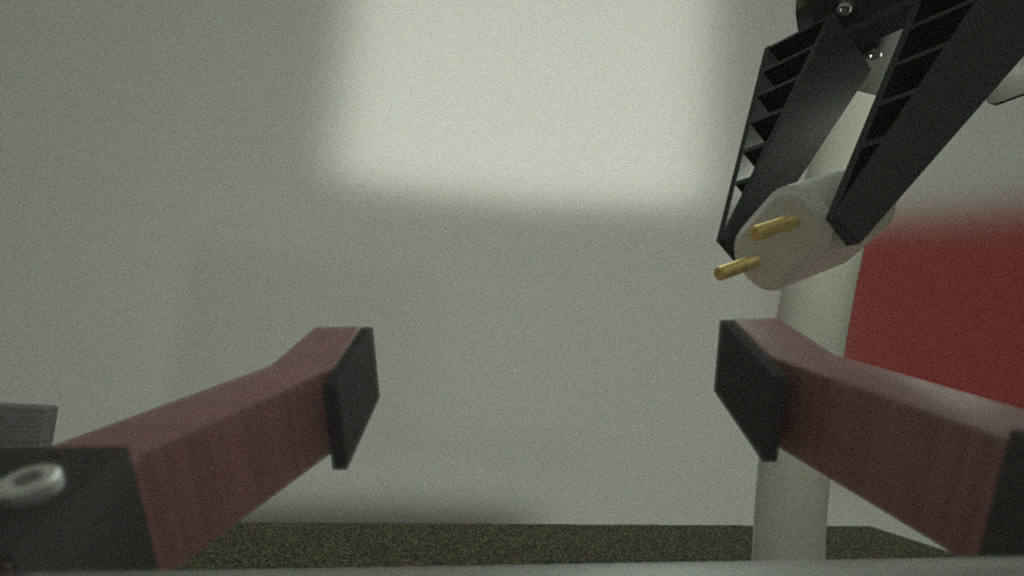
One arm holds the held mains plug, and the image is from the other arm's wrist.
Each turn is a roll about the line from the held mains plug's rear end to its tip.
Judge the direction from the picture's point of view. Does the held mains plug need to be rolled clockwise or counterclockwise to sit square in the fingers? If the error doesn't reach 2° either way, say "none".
Clockwise
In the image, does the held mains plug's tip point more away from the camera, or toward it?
Toward
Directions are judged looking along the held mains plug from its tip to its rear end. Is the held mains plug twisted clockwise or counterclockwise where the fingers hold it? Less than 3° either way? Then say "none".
Counterclockwise
